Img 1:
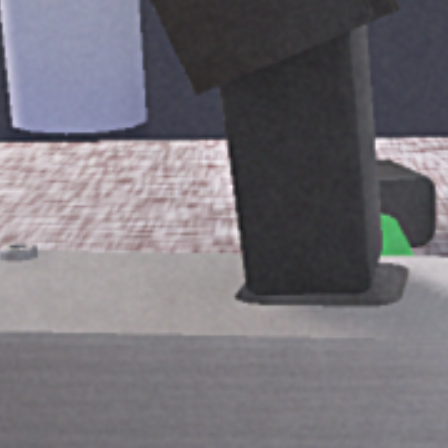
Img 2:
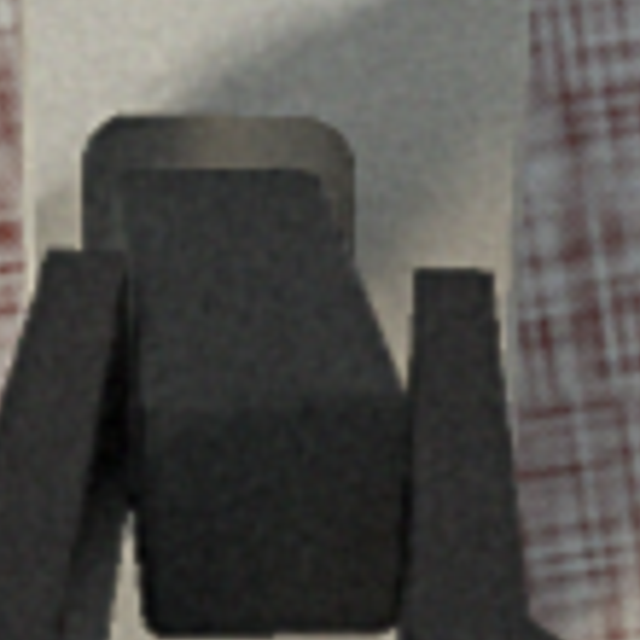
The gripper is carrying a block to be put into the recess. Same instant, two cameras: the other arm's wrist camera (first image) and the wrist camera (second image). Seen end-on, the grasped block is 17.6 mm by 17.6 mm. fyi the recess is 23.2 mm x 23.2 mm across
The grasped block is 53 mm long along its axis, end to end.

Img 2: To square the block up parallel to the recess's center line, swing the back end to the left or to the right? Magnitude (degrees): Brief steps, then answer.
Tip at [216, 265]
50 mm back along its center line: [274, 506]
If it were straight, that would be at [162, 472]
The difference has a component of 116.9 px to the right
At about 15.17 px/mm, that's 116.9 / 15.17 = 7.7 mm
Its back end leans asin(7.7 / 50) = 9° that way, so its tip points to the left
=> 9 degrees left

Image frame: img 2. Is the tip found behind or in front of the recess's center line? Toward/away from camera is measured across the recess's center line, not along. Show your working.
Img 2: tip at [216, 265], recess at [218, 247]
Img 1: tip at [317, 271], recess at [325, 282]
Let g be the gap along the axis, d the offset away from img 2's camera, and s the offset to the right in img 2
s ≈ 0.3 mm
In img 2 it looks 1.5 mm out along the axis: 0.28 g + 0.96 d = 1.5
In img 1 it looks 1.6 mm out along the axis: 0.96 g + 0.1 d - 0.25 s = 1.6
Solving: g = 1.6 mm, d = 1.1 mm
=> behind

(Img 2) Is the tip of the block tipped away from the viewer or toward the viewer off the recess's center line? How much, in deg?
1 degree toward
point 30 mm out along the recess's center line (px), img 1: [320, 71]
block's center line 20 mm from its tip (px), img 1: [303, 137]
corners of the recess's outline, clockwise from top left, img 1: [261, 260], [411, 263], [399, 307], [227, 304]
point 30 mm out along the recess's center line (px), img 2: [189, 355]
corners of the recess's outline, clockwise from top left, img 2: [80, 110], [357, 118], [351, 379], [83, 373]
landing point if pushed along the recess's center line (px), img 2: [218, 260]
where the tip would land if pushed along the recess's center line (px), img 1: [318, 282]

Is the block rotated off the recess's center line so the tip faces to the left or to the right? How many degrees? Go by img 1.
4 degrees right
